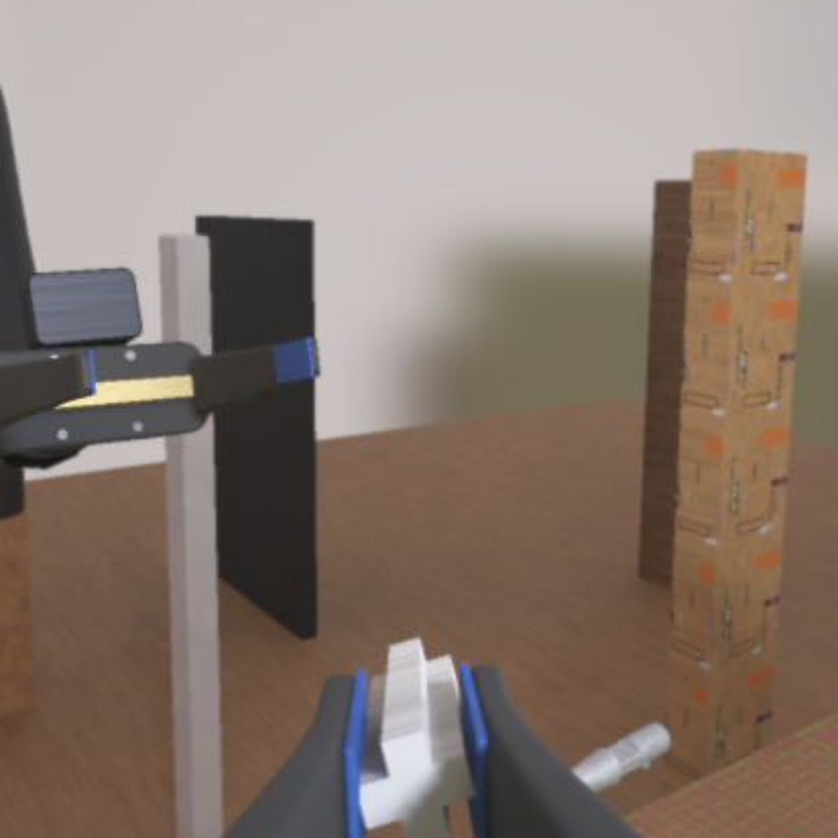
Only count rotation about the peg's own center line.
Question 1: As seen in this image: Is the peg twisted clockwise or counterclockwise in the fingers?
counterclockwise

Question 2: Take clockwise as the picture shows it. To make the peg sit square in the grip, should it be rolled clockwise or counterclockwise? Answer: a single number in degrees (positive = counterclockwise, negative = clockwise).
-12

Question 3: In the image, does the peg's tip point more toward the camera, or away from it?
away

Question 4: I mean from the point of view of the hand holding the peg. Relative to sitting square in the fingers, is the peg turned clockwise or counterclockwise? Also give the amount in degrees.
counterclockwise, 12 degrees

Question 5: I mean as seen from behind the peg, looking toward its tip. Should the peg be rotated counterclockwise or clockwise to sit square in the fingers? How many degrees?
clockwise, 12 degrees
